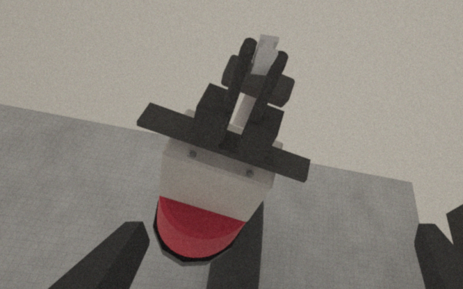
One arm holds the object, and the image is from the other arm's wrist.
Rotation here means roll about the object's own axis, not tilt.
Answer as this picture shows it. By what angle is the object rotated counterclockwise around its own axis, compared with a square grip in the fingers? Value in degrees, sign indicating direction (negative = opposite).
16
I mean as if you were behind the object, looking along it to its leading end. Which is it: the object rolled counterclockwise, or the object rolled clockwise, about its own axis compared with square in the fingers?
clockwise
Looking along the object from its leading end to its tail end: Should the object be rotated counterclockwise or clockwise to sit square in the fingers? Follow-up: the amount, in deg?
clockwise, 16 deg
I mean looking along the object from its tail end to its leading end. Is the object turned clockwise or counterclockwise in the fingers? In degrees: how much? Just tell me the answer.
clockwise, 16 deg
